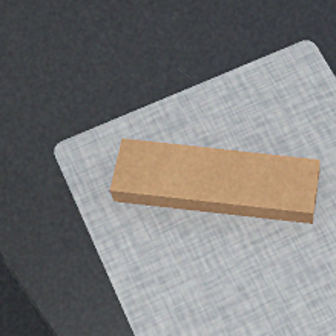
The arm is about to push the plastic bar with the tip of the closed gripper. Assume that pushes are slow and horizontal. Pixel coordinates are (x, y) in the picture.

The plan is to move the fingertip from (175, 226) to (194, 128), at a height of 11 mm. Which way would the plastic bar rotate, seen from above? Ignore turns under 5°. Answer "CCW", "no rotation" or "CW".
CW
